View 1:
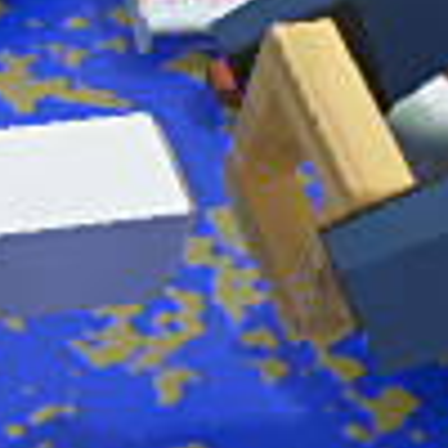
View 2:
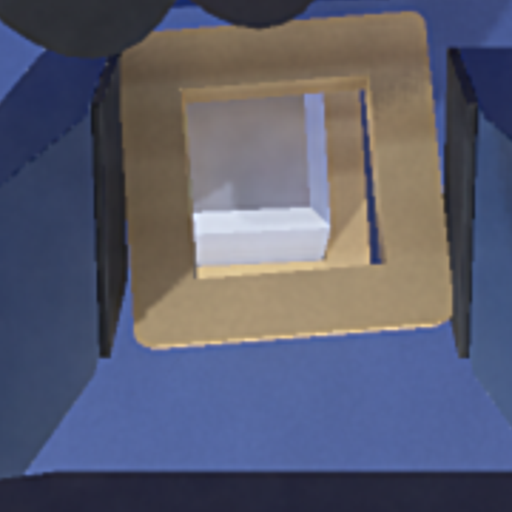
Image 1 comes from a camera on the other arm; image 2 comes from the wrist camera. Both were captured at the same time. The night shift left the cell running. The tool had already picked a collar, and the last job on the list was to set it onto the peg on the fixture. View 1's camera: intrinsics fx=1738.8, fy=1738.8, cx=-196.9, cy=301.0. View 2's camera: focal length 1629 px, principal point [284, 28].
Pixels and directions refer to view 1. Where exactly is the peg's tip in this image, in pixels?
[170, 205]

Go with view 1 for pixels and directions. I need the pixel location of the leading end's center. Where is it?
[278, 186]

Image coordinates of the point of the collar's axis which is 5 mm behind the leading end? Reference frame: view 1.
[316, 182]

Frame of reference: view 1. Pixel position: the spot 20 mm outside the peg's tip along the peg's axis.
[319, 187]

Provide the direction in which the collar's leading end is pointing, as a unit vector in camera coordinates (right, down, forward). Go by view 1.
[-0.98, 0.12, -0.13]

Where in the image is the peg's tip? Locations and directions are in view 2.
[245, 148]

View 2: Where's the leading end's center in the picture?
[282, 185]

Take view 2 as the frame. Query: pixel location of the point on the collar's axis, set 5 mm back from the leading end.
[282, 179]

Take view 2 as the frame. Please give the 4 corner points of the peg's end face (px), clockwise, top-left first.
[181, 90], [303, 84], [310, 207], [185, 213]

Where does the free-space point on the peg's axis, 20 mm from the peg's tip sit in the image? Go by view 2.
[239, 117]

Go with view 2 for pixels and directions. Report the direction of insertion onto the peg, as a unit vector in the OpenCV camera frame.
[0.00, 0.22, 0.98]

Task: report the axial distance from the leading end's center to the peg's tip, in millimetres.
11.7

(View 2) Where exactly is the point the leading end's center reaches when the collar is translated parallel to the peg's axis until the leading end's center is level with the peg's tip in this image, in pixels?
[283, 199]

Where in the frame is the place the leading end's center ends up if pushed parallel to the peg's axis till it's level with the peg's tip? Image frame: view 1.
[188, 197]

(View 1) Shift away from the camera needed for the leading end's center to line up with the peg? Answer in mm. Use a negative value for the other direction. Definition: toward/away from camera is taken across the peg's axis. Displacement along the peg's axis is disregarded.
6.6

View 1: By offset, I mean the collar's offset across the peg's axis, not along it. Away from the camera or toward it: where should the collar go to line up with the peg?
Away from it

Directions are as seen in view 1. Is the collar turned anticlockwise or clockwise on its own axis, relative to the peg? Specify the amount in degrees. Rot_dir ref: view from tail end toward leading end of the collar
1.8° anticlockwise

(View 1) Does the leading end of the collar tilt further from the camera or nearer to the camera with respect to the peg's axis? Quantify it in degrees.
0.3° further

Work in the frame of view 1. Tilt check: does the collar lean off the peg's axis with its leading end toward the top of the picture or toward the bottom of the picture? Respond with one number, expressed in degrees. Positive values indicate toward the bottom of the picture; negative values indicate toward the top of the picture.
-0.1

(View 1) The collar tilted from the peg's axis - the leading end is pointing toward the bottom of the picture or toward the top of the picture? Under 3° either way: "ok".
ok

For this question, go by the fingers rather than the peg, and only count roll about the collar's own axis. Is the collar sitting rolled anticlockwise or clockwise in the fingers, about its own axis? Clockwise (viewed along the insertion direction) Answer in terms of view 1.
Anticlockwise
